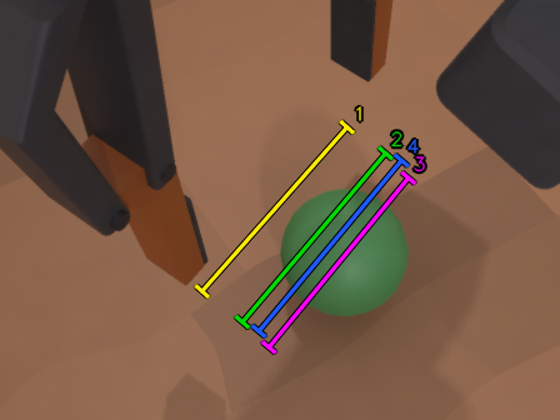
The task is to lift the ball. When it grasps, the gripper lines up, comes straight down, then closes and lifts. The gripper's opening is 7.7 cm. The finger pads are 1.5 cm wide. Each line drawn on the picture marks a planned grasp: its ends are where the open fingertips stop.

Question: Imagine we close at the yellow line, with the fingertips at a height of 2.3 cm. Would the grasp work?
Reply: No
